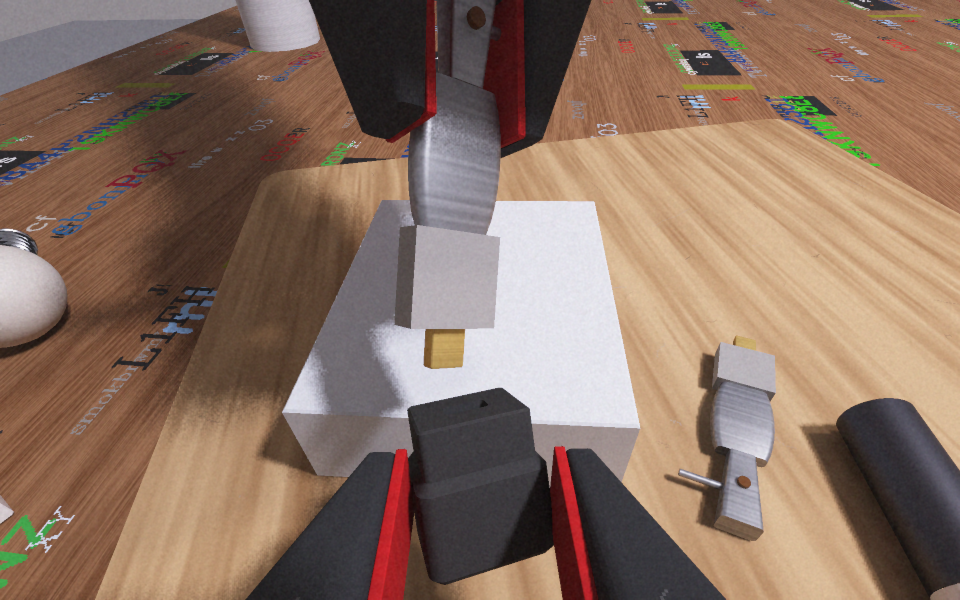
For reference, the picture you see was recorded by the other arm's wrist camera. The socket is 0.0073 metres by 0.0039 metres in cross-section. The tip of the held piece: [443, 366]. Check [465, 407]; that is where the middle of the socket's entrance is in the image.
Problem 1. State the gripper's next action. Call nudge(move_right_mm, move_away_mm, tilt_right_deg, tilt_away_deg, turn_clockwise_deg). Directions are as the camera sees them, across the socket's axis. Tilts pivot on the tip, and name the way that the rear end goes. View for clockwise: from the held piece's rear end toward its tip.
nudge(2.6, -3.2, -12, -2, 20)
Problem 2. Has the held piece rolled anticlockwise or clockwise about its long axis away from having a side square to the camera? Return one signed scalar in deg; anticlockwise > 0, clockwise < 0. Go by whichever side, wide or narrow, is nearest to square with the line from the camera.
32
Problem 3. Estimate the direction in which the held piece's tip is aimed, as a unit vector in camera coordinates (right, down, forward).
[-0.07, 1.00, 0.04]
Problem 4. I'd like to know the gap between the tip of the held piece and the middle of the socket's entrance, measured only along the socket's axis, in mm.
6.5 mm
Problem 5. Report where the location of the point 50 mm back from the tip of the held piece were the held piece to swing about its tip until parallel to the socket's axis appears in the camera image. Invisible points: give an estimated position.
[398, 60]
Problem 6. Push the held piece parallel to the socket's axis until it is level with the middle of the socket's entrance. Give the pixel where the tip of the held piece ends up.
[448, 403]
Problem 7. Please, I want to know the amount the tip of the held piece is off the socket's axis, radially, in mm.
4.1 mm
